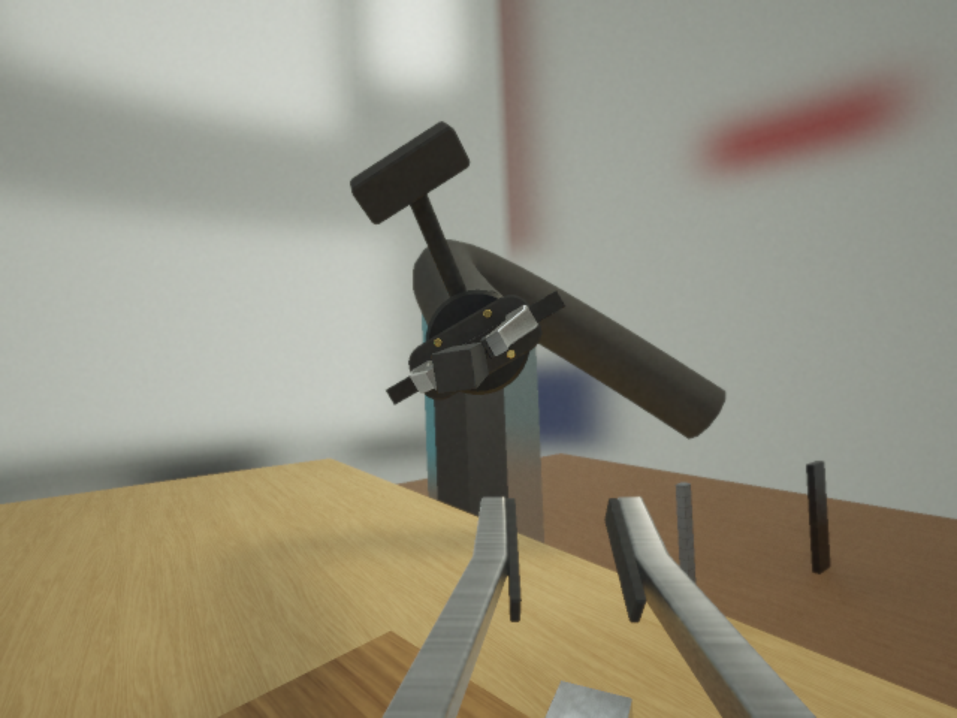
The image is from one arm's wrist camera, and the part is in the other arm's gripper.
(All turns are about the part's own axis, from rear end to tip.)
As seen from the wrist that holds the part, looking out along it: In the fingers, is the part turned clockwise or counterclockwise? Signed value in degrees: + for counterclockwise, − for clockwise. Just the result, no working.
21.3
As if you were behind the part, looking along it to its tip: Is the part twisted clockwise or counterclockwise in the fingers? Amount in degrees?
counterclockwise, 21.3°
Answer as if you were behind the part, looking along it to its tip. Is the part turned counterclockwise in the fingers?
yes
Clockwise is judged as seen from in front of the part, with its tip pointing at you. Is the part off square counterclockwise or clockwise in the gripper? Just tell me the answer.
clockwise
